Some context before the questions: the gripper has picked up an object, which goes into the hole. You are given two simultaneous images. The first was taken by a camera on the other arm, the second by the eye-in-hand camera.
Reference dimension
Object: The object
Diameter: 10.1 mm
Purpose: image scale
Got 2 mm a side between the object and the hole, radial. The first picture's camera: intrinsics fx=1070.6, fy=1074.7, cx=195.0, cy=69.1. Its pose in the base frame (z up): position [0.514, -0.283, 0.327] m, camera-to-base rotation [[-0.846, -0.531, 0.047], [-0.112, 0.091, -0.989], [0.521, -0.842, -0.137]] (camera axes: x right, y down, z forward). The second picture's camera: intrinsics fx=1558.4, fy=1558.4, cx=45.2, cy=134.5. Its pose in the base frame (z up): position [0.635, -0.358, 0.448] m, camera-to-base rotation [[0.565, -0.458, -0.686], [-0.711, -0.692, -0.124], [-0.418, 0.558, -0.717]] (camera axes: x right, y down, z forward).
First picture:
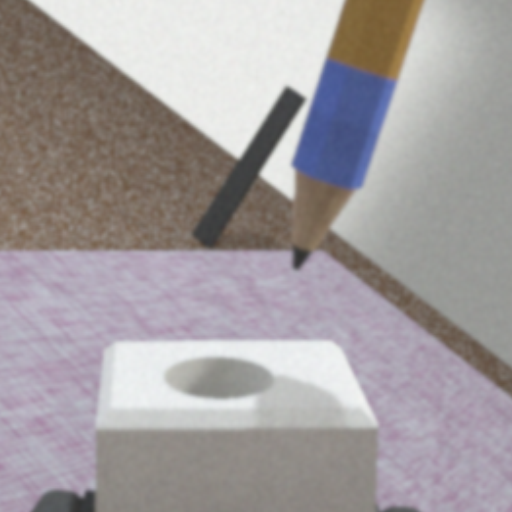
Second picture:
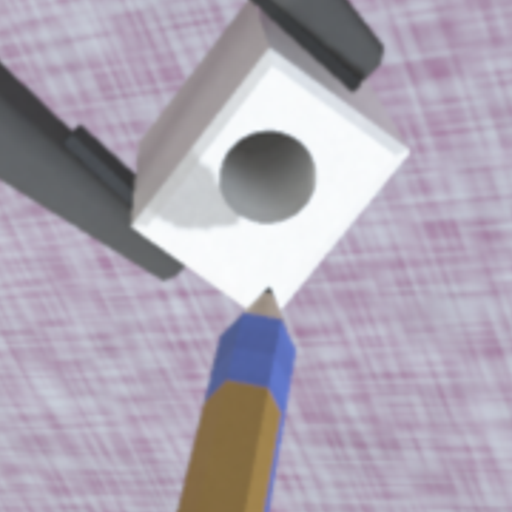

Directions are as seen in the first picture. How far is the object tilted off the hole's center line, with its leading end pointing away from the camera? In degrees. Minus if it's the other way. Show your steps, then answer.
If it were straight, the object would be seen about 74° from end-on
It's seen about 77° from end-on
Its back end leans 77 - 74 = 3° further from the camera, so its leading end points nearer to the camera
Final answer: -3
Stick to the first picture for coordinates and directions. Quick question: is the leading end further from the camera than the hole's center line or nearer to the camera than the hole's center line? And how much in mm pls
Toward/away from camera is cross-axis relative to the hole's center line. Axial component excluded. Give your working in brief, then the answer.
The first picture: leading end at (295, 269), hole at (218, 376)
The second picture: leading end at (269, 289), hole at (267, 177)
Let g be the gap along the axis, d the offset away from the first picture's camera, and s the offset to the right in the first picture
s ≈ 9.6 mm
In the first picture it looks 13.9 mm out along the axis: 0.93 g + 0.37 d - 0.01 s = 13.9
In the second picture it looks 15.1 mm out along the axis: 0.27 g + 0.8 d + 0.54 s = 15.1
Solving: g = 11.7 mm, d = 8.5 mm
Final answer: further, 8.5 mm
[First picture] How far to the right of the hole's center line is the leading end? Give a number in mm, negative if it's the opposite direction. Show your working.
Leading end at (295, 269), hole at (218, 376)
Gap along the axis ≈ 11.7 mm
Pushed straight in, it lands at (293, 354)
Its miss has a component of 74.5 px to the right
Scale that way ≈ 7.72 px/mm
Offset = 74.5 / 7.72 = 9.7 mm
Final answer: 9.7
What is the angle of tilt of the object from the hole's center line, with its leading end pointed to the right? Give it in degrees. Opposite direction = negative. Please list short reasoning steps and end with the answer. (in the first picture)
Leading end at (295, 269)
30 mm back along its center line: (367, 52)
If it were straight, that would be at (301, 42)
The difference has a component of 66.9 px to the right
At about 7.75 px/mm, that's 66.9 / 7.75 = 8.6 mm
Its back end leans asin(8.6 / 30) = 17° that way, so its leading end points to the left
Final answer: -17
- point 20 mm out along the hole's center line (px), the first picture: (221, 220)
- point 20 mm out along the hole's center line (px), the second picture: (277, 217)
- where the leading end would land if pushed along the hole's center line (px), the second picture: (264, 262)
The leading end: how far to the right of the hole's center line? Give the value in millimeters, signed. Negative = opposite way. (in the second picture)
-3.0
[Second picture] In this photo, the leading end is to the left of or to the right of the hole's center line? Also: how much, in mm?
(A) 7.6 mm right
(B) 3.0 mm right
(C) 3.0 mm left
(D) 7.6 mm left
C
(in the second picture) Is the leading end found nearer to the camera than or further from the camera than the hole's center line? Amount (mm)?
further, 12.5 mm
